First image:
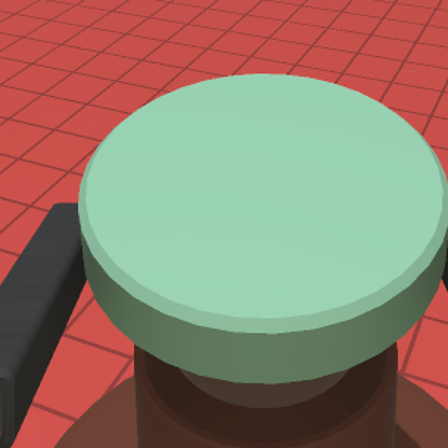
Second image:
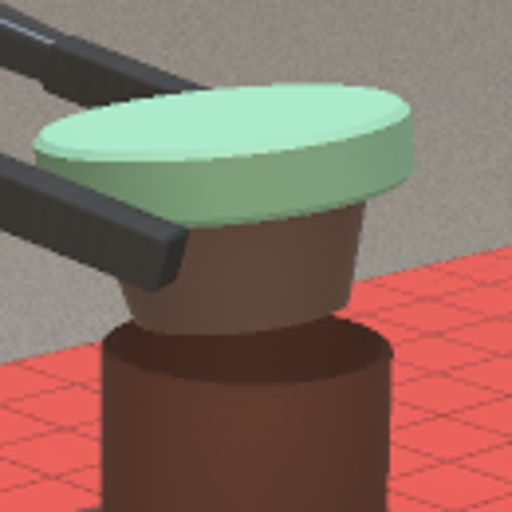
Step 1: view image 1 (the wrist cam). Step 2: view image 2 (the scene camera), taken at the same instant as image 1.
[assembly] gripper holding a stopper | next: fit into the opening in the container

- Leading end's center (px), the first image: (264, 317)
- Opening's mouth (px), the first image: (265, 338)
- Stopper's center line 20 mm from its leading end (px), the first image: (264, 201)
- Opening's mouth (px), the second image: (247, 343)
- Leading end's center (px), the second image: (241, 308)
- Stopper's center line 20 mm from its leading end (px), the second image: (225, 151)
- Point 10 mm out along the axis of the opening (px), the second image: (249, 266)
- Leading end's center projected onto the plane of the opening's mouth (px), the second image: (241, 341)
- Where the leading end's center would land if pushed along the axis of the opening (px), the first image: (264, 343)
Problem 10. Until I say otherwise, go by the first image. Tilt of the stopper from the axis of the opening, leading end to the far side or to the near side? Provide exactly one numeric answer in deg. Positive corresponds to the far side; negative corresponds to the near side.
+7
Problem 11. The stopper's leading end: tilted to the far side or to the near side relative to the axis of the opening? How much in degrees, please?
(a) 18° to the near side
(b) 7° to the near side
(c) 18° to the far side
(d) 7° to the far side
d
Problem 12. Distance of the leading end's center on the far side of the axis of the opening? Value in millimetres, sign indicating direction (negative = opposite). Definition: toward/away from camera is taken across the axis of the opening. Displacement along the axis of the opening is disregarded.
-1.0
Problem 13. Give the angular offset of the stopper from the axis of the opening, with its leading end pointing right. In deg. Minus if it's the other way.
0
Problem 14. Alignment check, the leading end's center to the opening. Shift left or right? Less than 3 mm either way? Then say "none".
none
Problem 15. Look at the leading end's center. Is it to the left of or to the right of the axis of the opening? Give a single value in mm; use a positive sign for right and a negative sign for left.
-0.2
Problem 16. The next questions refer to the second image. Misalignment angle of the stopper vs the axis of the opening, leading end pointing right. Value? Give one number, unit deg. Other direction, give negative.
+7
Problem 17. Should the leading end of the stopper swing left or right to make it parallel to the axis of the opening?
Left
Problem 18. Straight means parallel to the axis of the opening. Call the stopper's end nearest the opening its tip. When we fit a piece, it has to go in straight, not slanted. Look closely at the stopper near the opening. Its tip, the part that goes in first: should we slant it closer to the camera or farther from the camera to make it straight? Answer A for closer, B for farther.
B
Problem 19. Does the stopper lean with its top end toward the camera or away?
away
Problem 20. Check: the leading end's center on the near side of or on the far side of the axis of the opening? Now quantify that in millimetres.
Far side, 0.5 mm
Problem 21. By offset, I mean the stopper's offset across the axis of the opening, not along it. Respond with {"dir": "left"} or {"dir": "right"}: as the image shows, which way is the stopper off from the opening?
{"dir": "left"}
